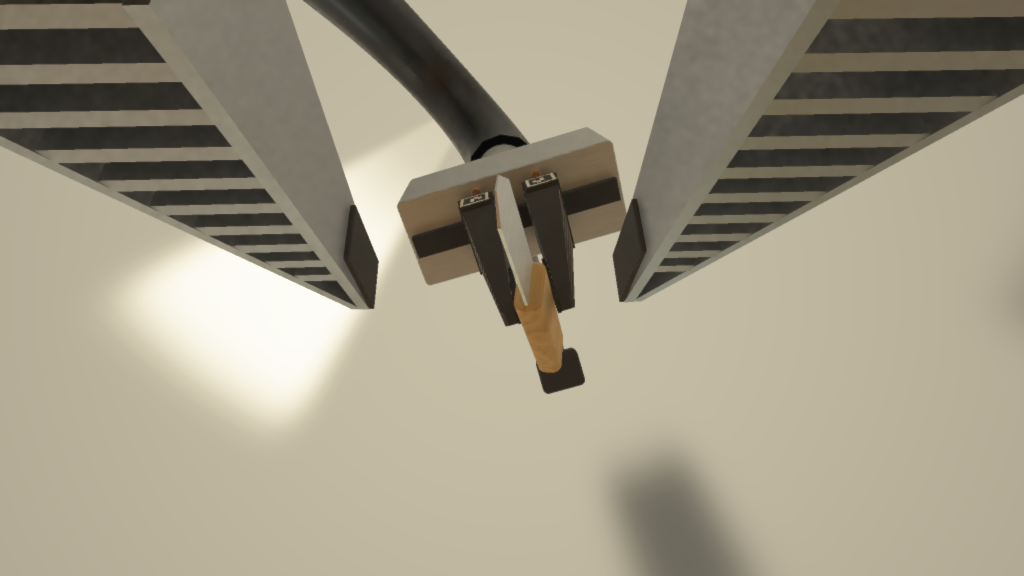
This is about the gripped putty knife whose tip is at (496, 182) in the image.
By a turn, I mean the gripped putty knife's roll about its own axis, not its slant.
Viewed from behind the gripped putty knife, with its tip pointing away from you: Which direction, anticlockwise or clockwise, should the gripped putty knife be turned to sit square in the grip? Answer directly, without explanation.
clockwise
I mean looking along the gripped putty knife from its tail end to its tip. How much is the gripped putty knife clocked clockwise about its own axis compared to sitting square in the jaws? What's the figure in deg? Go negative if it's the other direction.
-18
